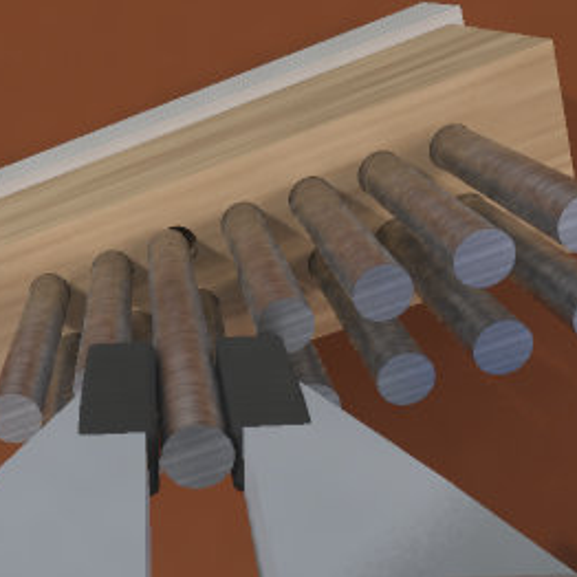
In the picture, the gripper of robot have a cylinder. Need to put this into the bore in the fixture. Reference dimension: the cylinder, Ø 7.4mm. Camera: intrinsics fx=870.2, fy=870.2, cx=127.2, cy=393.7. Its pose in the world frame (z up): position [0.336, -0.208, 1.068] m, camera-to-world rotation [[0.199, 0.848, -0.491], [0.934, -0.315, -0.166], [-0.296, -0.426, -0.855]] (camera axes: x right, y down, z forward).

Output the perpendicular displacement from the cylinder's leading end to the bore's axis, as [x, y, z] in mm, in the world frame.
[0.6, 1.5, -0.8]

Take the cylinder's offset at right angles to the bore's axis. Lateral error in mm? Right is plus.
-1.7 mm

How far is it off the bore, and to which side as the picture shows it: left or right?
1.7 mm to the left

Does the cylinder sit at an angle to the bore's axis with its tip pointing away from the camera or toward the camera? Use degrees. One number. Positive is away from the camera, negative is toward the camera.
0

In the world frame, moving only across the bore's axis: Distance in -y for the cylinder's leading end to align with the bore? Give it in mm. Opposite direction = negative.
-1.5

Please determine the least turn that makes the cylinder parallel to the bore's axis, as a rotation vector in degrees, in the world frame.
[0, 0, -1]

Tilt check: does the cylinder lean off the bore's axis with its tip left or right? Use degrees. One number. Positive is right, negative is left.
-1

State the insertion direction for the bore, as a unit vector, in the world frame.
[-0.81, 0.00, -0.59]

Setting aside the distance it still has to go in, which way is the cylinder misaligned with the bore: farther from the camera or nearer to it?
Nearer

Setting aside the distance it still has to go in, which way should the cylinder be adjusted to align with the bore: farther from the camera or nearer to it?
Farther
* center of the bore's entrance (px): (177, 247)
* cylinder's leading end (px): (168, 249)
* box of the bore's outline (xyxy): [155, 226, 198, 267]
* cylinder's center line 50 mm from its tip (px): (184, 361)
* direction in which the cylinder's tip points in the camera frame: [0.00, -0.43, 0.90]
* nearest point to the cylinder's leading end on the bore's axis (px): (177, 252)
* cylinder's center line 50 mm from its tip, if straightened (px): (179, 362)
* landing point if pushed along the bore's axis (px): (167, 244)
